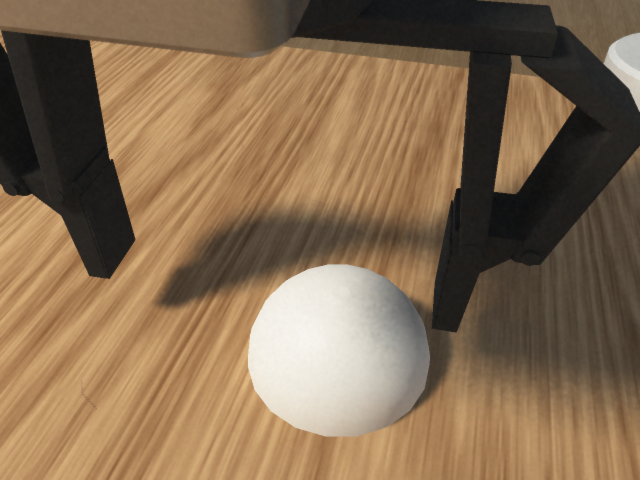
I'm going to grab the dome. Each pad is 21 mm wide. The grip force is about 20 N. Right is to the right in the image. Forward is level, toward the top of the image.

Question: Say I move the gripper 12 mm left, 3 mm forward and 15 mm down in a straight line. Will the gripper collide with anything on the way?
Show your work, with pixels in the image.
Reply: Path of the gripper's tip: [272, 280] to [240, 305]
Height above the table: 24 mm to 9 mm
After 7 mm, a finger hits the dome at [416, 328].
Answer: Yes
